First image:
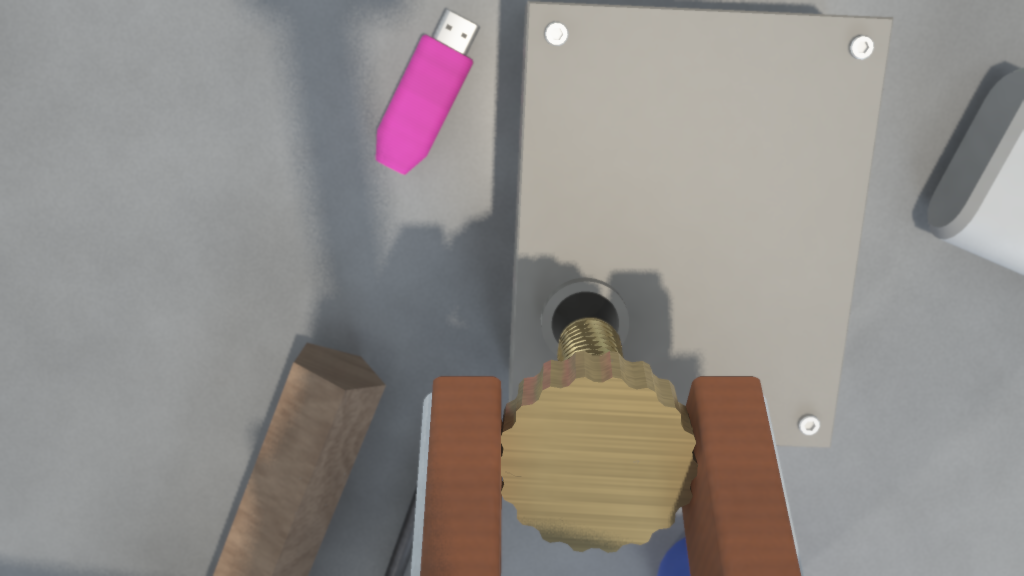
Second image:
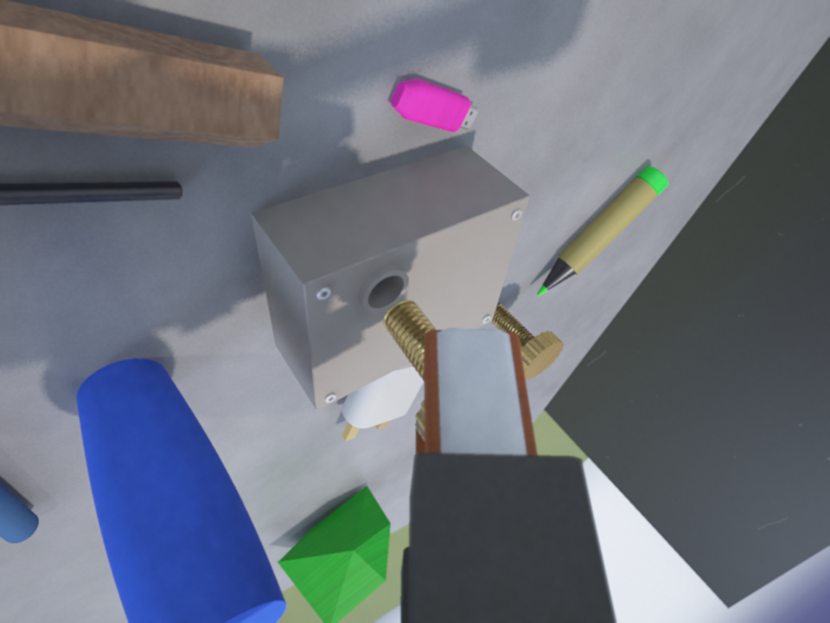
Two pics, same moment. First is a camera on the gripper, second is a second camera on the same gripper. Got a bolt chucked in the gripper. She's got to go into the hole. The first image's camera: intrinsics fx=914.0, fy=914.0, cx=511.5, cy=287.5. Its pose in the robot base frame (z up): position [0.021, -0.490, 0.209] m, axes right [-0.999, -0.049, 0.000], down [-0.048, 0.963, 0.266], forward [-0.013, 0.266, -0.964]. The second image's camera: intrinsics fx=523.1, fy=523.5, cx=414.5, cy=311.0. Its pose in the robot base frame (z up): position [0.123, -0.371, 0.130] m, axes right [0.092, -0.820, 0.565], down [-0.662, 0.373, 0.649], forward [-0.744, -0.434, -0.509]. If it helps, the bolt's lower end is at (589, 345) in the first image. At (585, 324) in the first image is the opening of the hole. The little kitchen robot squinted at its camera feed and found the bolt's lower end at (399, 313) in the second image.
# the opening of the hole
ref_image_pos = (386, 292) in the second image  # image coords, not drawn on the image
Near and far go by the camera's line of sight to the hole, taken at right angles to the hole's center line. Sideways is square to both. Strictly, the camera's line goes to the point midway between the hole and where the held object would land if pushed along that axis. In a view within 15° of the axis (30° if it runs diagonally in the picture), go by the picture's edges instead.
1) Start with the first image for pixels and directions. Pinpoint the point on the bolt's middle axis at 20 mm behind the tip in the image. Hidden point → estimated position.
(592, 394)
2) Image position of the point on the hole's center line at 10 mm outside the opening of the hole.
(589, 340)
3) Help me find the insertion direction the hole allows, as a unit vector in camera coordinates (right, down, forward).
[0.00, -0.27, 0.96]
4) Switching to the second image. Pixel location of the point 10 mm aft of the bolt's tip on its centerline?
(416, 336)
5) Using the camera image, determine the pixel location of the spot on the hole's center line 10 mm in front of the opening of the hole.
(404, 313)
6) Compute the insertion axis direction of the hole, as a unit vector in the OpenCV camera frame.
[-0.57, -0.65, 0.51]
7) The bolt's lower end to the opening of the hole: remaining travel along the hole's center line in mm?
10 mm
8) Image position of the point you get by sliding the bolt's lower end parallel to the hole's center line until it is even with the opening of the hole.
(382, 293)
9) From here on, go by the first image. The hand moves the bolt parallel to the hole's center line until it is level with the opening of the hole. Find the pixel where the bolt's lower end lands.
(585, 330)
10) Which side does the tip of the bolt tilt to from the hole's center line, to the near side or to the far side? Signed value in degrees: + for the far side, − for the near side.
-4
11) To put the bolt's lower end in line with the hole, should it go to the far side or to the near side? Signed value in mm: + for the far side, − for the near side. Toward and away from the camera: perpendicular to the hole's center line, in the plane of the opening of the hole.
-1
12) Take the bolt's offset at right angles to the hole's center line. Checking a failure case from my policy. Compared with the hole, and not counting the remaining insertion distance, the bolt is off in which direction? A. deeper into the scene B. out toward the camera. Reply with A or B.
A
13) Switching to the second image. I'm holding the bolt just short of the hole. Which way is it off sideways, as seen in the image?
Left.
